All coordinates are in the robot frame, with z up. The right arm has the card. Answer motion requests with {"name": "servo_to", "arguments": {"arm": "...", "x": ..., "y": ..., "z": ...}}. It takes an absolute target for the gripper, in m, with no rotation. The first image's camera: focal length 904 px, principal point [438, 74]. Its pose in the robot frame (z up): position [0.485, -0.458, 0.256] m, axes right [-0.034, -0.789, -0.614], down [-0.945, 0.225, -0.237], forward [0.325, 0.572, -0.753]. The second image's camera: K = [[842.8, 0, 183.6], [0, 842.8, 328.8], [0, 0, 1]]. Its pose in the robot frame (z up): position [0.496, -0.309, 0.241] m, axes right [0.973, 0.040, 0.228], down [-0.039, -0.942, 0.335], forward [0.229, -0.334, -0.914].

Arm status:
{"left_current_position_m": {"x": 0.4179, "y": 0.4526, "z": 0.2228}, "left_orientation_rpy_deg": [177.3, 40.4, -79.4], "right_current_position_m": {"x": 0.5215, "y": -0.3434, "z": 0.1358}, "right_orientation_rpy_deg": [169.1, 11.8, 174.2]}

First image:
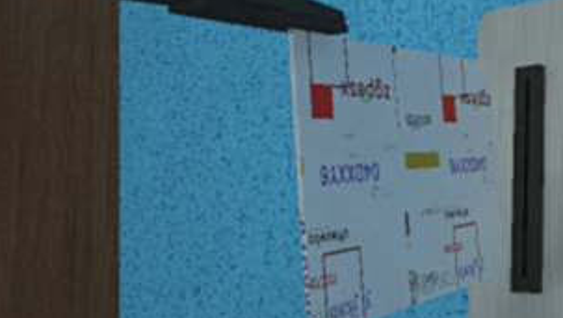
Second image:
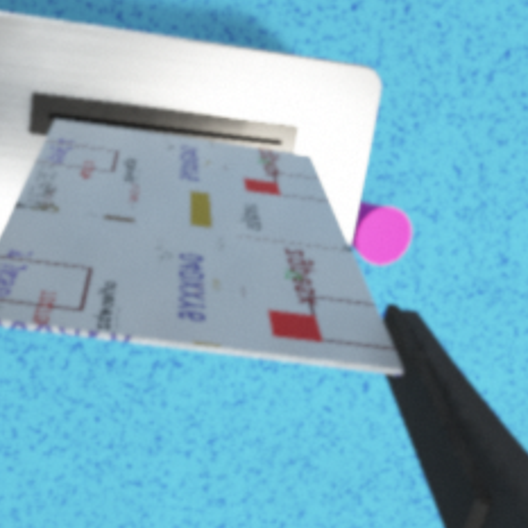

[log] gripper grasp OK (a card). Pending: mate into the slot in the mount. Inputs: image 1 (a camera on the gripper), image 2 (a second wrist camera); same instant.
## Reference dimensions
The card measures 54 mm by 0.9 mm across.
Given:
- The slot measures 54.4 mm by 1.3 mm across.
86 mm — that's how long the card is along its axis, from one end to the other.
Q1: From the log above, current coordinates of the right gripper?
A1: {"x": 0.5215, "y": -0.3434, "z": 0.1358}
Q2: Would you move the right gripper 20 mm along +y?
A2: {"name": "servo_to", "arguments": {"arm": "right", "x": 0.5215, "y": -0.3234, "z": 0.1358}}
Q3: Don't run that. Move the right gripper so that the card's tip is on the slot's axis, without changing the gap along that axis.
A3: {"name": "servo_to", "arguments": {"arm": "right", "x": 0.5216, "y": -0.3433, "z": 0.1358}}
